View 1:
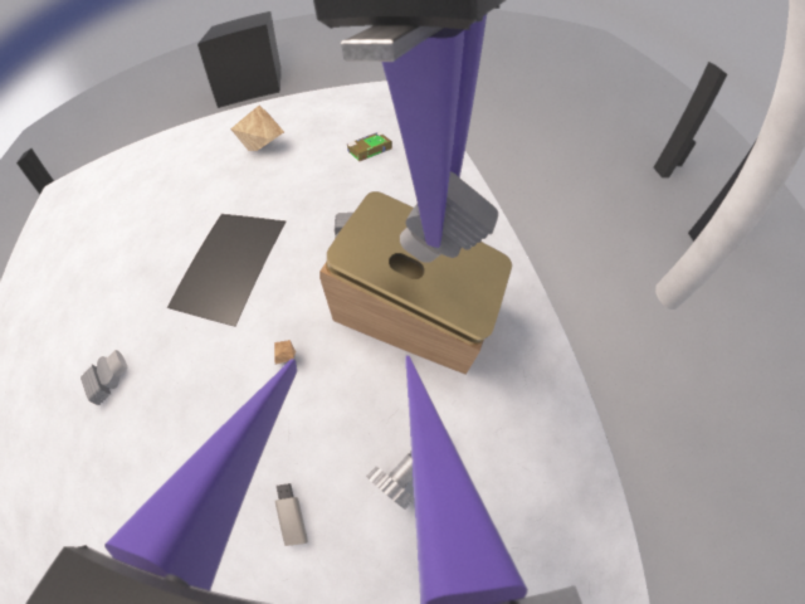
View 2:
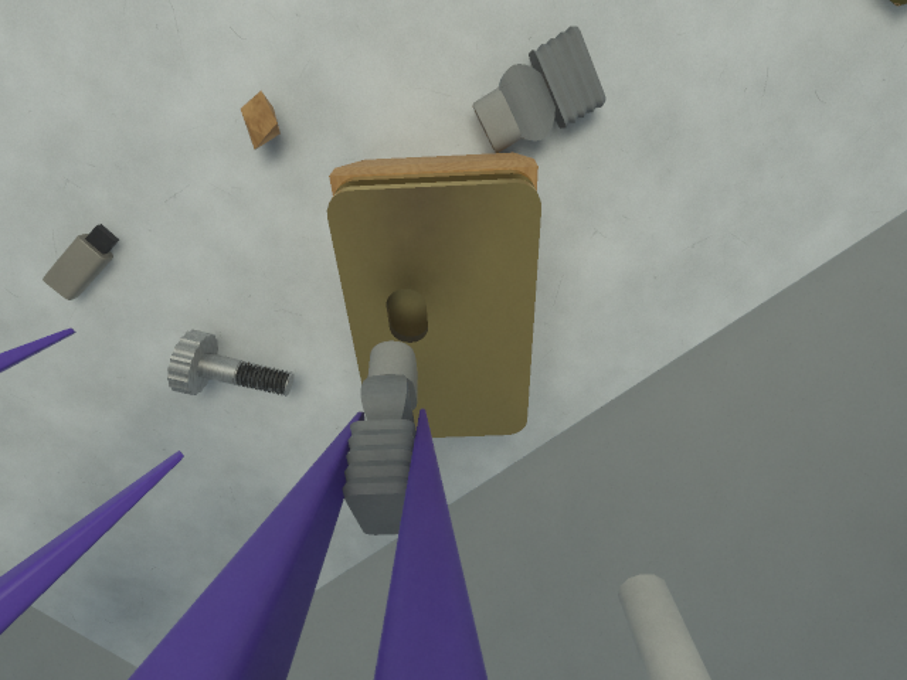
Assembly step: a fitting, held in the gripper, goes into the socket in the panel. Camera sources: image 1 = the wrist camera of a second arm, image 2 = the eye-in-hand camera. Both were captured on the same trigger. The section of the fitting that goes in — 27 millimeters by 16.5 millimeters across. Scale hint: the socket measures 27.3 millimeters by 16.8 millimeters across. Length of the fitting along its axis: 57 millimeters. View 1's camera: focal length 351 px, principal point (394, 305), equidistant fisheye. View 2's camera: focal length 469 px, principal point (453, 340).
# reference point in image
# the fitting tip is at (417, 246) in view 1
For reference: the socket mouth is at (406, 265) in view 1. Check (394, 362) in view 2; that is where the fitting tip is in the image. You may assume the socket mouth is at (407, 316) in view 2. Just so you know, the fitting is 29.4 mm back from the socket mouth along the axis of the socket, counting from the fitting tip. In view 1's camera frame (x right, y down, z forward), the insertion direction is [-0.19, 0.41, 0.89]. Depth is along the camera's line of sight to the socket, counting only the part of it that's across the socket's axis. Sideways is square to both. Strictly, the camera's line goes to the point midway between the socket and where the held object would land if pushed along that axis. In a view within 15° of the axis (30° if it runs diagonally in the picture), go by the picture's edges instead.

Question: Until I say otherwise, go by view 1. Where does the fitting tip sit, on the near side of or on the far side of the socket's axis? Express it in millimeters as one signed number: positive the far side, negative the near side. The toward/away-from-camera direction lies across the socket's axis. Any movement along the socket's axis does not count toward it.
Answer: -2.9
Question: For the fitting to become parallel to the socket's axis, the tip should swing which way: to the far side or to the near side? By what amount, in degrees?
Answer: 0°
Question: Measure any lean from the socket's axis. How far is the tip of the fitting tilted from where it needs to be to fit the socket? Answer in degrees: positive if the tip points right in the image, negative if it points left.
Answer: -15°
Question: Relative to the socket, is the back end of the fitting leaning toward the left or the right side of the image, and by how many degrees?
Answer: Toward the right side, 15 degrees
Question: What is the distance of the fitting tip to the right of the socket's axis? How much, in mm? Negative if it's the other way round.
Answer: +1.2
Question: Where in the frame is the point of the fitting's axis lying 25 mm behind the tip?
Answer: (437, 228)
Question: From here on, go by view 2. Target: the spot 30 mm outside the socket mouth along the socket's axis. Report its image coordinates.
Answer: (401, 360)
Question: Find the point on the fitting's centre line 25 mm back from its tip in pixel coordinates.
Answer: (391, 420)
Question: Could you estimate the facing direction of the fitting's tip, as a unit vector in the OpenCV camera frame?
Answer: [-0.03, -0.78, 0.63]
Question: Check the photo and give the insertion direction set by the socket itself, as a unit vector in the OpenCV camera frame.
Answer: [-0.01, -0.58, 0.81]
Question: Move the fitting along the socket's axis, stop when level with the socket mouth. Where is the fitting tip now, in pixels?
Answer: (401, 319)
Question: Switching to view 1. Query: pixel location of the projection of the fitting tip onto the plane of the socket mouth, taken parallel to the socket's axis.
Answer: (406, 269)
